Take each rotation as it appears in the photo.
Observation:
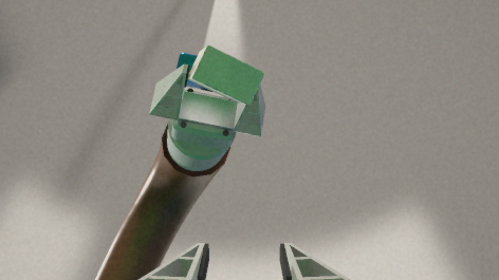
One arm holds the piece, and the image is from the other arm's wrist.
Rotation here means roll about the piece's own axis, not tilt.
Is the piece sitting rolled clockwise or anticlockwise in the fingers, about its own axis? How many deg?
Clockwise, 13 deg
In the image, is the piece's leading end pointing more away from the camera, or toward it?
Toward
